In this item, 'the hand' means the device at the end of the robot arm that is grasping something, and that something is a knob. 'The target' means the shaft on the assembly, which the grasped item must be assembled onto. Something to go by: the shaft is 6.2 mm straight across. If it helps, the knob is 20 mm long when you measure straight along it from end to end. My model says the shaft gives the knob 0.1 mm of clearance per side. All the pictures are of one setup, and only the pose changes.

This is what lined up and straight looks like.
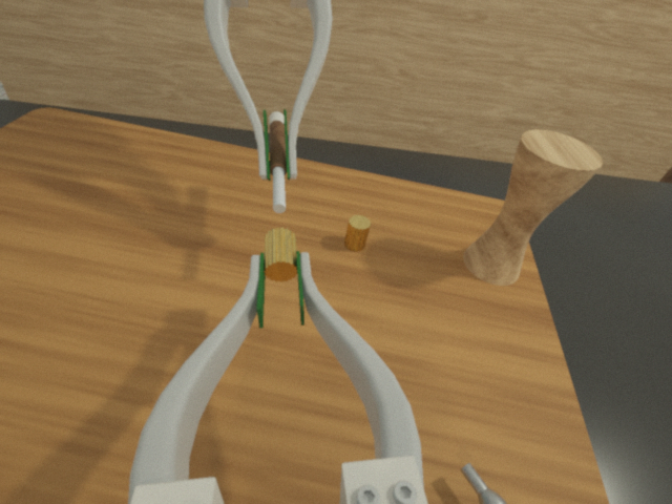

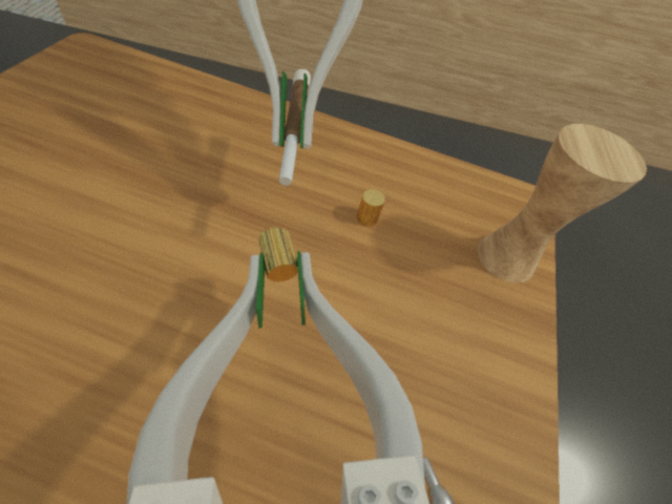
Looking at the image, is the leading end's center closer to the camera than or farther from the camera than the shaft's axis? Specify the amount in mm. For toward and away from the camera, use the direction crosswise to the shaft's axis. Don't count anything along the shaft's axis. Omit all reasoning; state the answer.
Farther, 5.3 mm
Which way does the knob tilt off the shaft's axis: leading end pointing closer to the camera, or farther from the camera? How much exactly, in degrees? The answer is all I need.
Farther, 4.9°
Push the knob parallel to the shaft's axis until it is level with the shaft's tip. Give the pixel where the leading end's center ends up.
[282, 187]
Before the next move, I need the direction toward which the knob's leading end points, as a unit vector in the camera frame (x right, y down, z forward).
[-0.28, -0.81, 0.51]

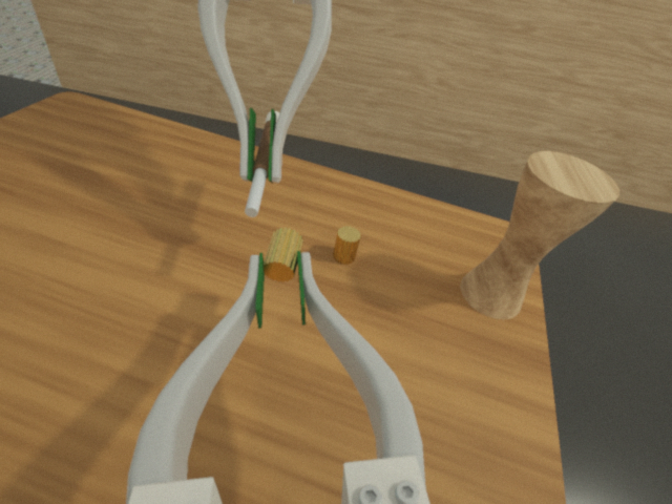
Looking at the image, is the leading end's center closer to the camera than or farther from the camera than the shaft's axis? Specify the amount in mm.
Farther, 1.2 mm
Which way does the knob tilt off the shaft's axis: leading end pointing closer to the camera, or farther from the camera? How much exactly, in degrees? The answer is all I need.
Closer, 2.7°
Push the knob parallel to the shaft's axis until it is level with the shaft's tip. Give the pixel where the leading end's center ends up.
[290, 222]
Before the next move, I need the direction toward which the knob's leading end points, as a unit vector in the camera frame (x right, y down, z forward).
[0.14, -0.76, 0.63]

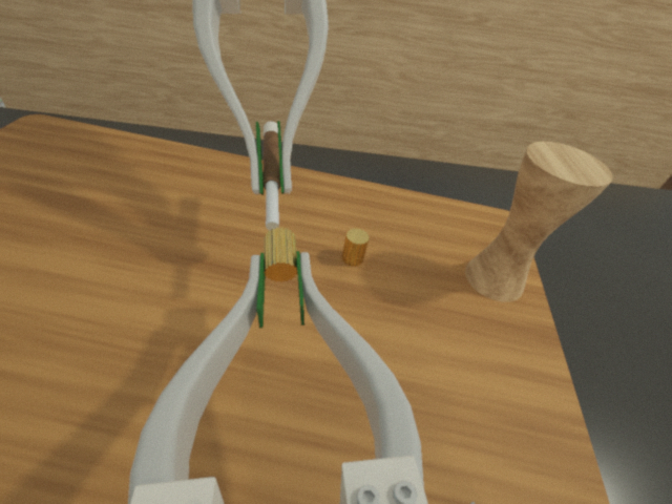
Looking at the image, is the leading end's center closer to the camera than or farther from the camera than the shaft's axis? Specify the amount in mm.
Farther, 0.5 mm
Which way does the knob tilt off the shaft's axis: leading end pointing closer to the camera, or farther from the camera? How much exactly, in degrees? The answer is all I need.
Closer, 2.0°
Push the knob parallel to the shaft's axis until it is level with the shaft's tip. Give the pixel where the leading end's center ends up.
[279, 227]
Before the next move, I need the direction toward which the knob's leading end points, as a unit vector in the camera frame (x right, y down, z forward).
[-0.11, -0.78, 0.61]

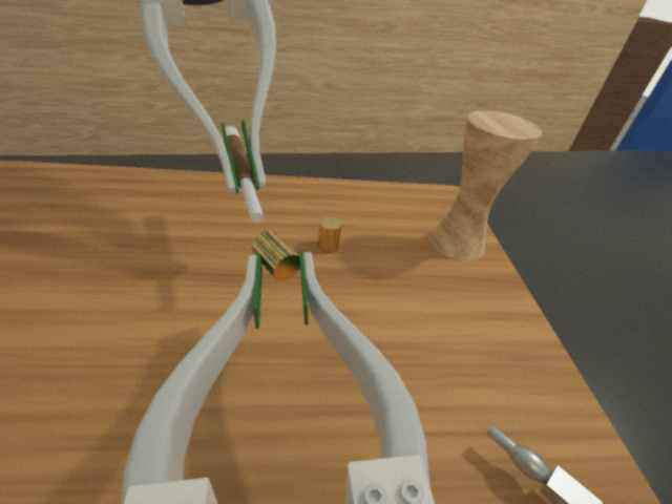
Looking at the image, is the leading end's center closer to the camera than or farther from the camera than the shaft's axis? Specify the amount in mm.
Farther, 2.2 mm
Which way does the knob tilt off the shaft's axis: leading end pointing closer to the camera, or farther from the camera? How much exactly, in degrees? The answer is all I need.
Farther, 2.3°
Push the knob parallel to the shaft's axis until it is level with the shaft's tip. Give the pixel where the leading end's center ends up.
[257, 220]
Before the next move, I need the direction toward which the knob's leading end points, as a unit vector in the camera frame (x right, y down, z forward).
[-0.59, -0.54, 0.60]

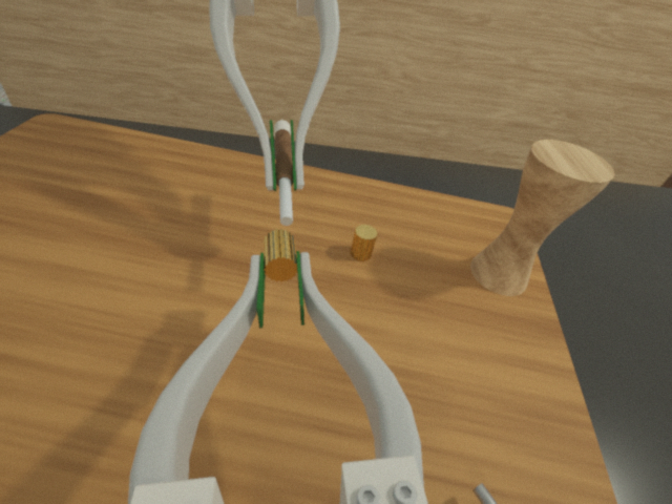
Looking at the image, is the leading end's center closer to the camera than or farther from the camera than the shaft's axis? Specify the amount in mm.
Farther, 0.4 mm
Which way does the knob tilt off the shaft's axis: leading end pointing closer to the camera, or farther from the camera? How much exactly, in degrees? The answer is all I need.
Farther, 9.1°
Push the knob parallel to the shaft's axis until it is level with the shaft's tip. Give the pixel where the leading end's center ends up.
[278, 221]
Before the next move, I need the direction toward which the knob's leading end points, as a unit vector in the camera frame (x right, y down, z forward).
[-0.14, -0.65, 0.75]

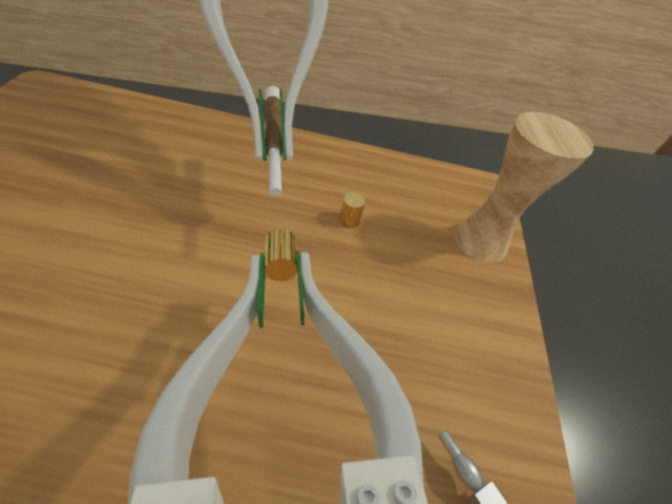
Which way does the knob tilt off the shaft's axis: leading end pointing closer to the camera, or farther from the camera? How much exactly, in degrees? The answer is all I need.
Farther, 13.9°
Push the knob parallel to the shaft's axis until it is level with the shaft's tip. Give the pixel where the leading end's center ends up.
[279, 192]
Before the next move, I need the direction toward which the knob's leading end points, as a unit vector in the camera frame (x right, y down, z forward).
[-0.10, -0.67, 0.73]

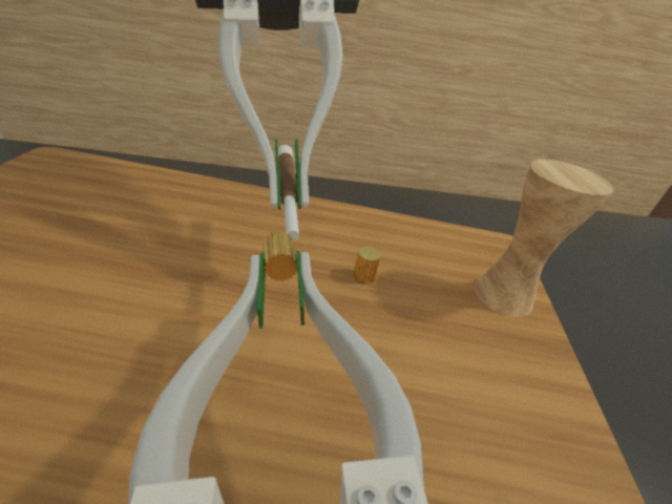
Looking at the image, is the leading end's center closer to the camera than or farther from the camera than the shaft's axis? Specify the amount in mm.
Farther, 0.6 mm
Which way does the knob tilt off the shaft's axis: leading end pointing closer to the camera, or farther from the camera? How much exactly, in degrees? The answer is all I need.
Farther, 10.4°
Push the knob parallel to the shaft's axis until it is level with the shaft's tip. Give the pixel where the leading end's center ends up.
[278, 237]
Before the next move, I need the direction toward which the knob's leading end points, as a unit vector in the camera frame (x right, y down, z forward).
[-0.17, -0.53, 0.83]
